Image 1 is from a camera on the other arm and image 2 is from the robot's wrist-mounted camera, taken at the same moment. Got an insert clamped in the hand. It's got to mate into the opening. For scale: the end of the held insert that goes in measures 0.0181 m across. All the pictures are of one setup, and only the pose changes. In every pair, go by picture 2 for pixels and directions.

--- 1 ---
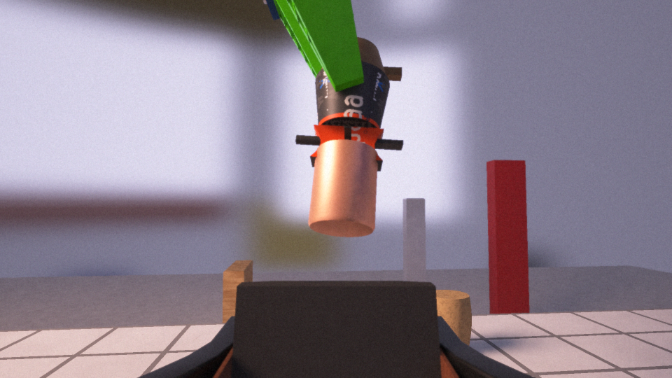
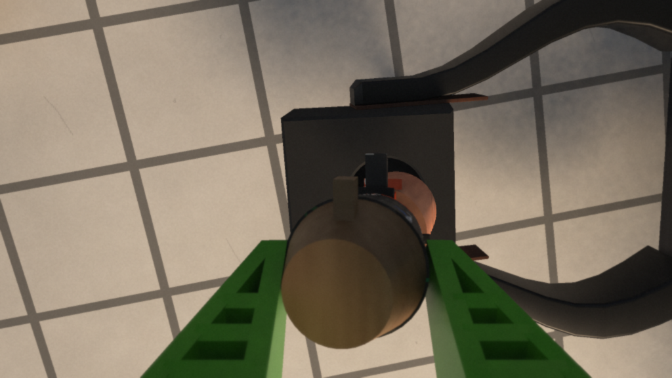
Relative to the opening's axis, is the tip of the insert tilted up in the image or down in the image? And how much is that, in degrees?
4° down
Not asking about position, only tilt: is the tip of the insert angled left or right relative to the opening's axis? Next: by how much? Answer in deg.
8° right
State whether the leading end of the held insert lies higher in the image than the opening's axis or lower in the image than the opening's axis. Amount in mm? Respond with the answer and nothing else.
0.2 mm higher

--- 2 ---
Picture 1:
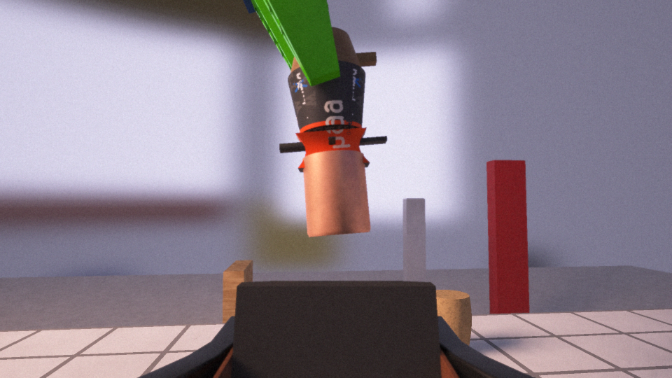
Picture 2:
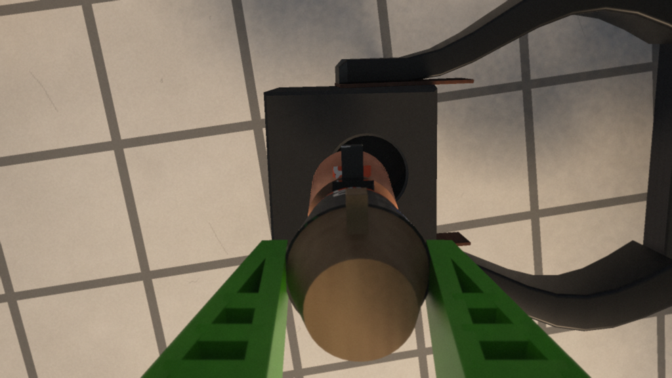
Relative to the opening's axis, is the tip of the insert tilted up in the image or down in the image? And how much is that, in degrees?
4° up
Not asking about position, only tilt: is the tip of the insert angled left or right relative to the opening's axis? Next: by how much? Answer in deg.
6° left
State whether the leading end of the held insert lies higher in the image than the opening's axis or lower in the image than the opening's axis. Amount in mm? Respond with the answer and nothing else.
0.5 mm lower

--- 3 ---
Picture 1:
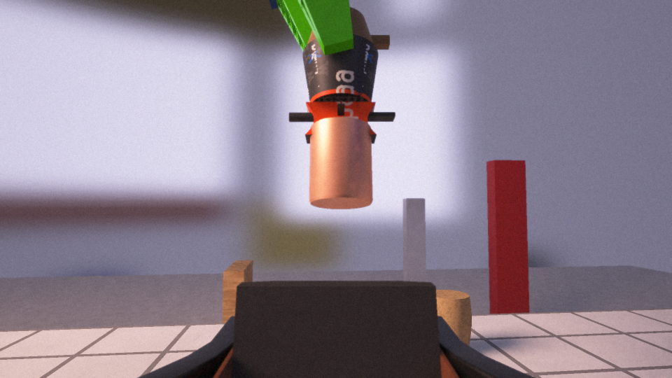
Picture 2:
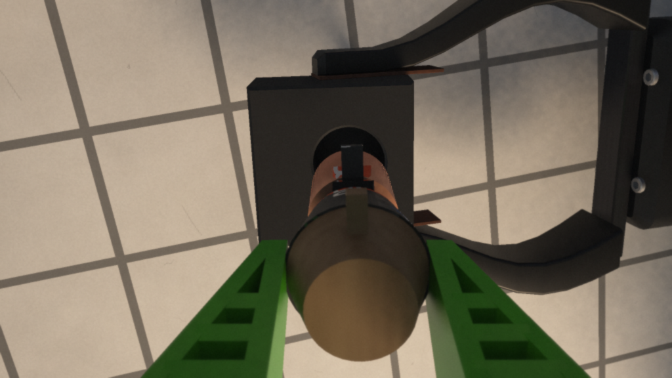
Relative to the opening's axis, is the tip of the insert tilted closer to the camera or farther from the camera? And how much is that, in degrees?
0°
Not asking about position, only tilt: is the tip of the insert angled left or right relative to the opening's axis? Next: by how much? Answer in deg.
0°
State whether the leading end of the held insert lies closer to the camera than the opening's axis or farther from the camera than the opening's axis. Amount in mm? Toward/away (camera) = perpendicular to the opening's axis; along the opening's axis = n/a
0.0 mm
